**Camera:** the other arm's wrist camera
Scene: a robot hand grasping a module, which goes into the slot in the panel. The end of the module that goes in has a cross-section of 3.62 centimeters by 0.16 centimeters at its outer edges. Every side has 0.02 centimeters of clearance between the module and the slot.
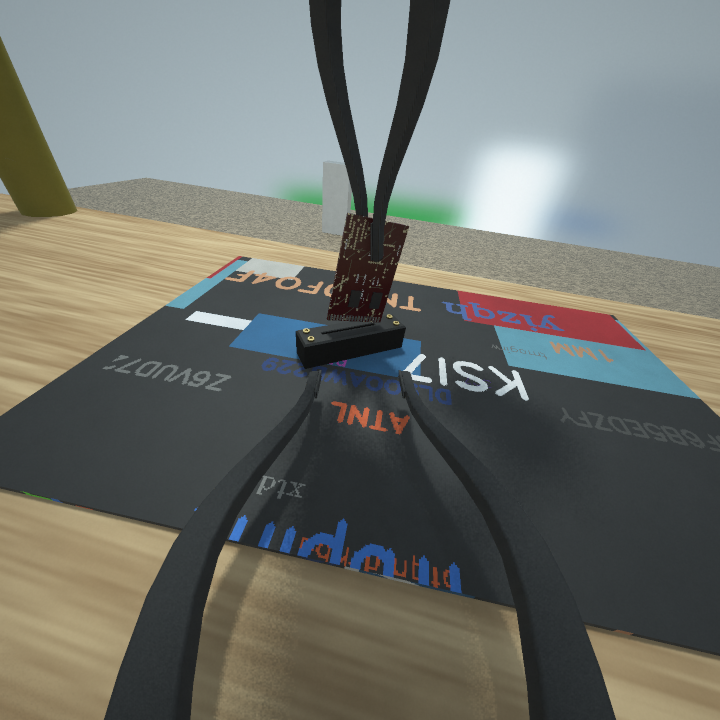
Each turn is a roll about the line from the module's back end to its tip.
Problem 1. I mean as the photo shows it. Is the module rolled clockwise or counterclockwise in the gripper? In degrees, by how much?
clockwise, 24°
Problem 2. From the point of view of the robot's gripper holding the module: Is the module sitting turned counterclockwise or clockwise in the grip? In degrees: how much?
clockwise, 24°
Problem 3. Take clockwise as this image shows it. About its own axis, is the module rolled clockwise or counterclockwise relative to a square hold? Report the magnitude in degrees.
clockwise, 24°
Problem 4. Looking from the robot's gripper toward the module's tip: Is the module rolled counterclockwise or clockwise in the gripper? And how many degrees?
clockwise, 24°
